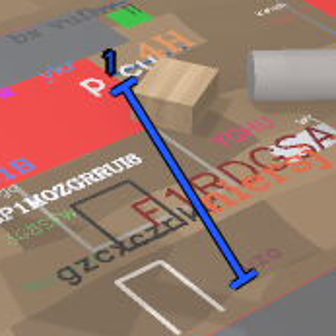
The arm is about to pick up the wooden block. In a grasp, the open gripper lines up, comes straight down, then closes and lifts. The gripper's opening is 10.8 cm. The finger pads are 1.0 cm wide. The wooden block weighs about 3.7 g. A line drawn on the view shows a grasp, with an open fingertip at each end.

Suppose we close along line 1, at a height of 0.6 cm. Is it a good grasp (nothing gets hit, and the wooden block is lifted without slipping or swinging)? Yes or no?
No
